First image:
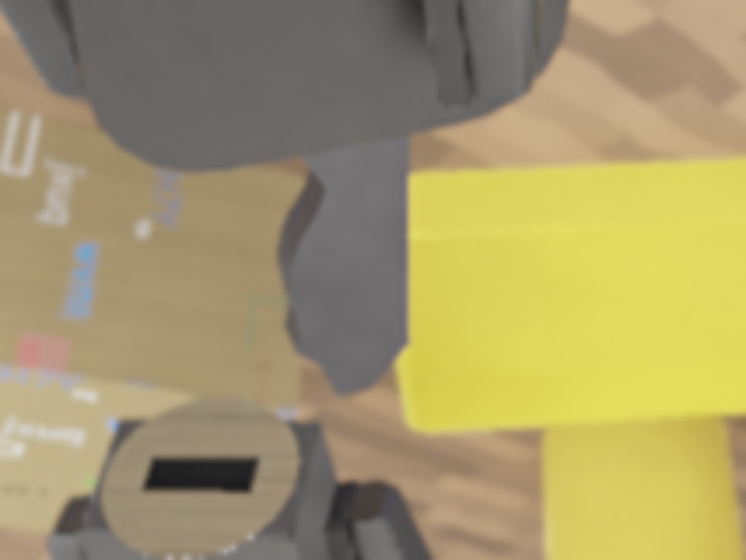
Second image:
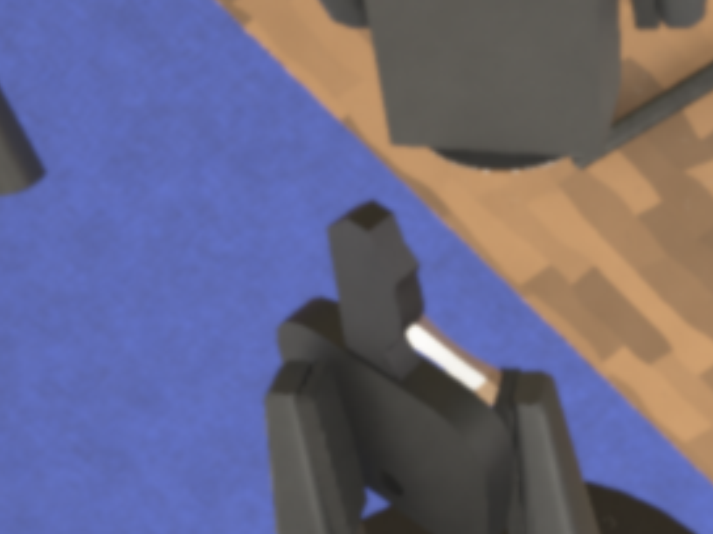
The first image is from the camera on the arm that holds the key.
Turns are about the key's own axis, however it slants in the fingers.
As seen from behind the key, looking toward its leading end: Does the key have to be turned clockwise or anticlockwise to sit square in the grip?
Clockwise
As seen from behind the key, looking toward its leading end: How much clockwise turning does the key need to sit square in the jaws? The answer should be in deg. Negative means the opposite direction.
29
